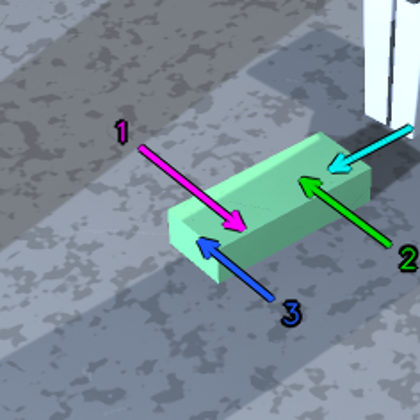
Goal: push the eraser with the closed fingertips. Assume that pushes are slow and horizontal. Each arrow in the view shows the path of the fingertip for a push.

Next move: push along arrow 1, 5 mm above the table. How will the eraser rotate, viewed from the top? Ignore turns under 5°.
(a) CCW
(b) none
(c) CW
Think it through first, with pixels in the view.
The push goes from (141, 148) to (241, 227).
In the view, it goes mostly right.
The center of mass is at (271, 205).
The push's line passes below the center of mass.
Pushing right, below the center of mass, turns it counterclockwise.
Answer: a
